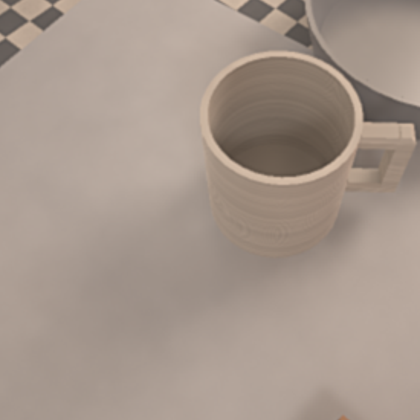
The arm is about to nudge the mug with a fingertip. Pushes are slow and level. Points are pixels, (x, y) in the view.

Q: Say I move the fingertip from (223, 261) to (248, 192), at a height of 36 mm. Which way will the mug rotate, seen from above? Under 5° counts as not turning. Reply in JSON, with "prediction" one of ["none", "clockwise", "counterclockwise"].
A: {"prediction": "clockwise"}
